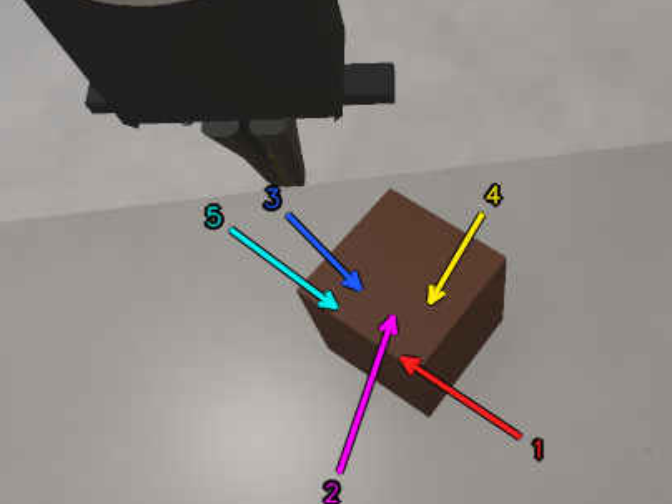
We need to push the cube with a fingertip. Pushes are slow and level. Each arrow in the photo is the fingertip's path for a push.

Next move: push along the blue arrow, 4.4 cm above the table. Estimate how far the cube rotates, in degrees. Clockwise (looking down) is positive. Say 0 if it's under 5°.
-16
